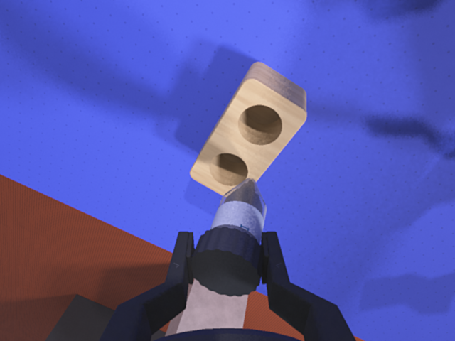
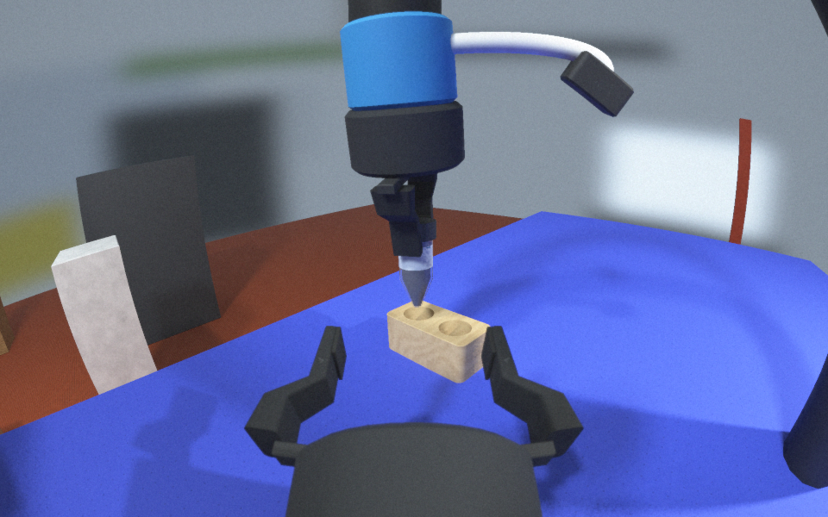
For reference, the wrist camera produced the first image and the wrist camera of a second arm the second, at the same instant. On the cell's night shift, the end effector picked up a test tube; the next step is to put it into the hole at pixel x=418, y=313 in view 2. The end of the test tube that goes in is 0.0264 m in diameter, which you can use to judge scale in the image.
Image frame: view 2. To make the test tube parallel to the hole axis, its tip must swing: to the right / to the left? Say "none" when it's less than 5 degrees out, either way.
none

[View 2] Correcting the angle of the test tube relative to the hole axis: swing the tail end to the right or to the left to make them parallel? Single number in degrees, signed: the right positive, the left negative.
1

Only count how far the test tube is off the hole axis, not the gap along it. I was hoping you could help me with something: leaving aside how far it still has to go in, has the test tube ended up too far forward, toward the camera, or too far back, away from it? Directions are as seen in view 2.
forward

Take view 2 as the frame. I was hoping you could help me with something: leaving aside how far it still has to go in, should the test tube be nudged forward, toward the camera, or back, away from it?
back

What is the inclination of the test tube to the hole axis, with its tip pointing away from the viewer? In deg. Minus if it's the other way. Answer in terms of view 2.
-2
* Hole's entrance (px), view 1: (228,170)
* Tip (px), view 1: (250,182)
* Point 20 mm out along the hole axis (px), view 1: (222,187)
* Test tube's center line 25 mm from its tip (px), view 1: (242,208)
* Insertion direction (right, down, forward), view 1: [0.20, -0.55, 0.81]
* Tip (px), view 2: (417,306)
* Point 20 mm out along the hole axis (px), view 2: (418,292)
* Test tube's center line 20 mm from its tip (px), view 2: (416,282)
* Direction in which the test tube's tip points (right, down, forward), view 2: [0.04, 0.96, 0.28]
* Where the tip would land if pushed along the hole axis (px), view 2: (417,322)
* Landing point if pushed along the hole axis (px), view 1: (253,168)
